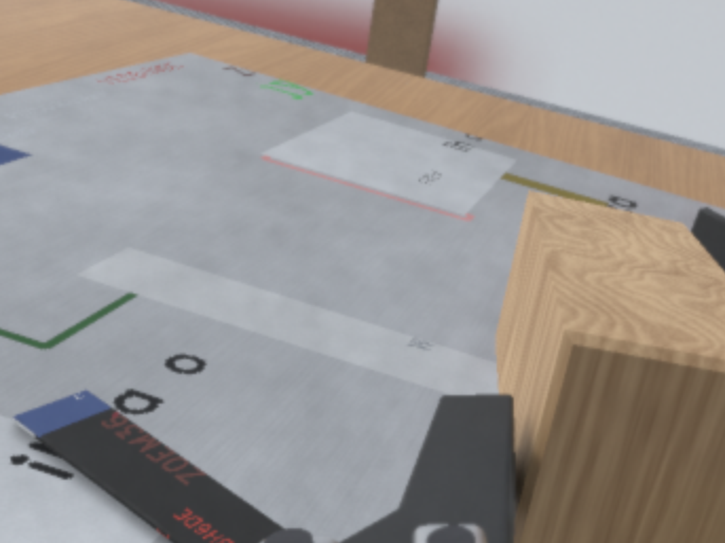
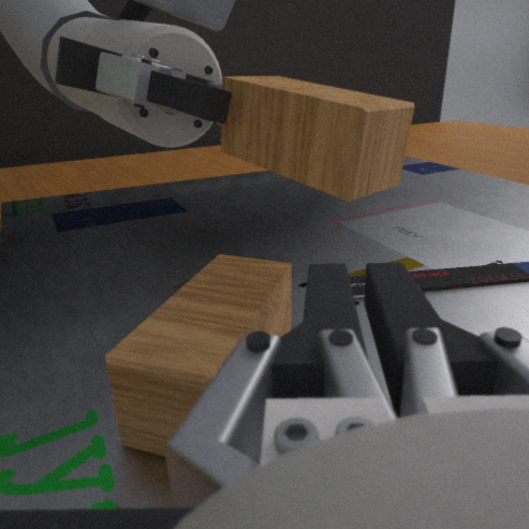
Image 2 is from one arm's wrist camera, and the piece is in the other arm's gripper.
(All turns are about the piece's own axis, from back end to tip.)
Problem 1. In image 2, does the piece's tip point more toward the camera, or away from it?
Toward
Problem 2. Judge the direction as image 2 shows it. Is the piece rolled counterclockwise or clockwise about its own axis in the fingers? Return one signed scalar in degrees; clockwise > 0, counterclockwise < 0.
-14
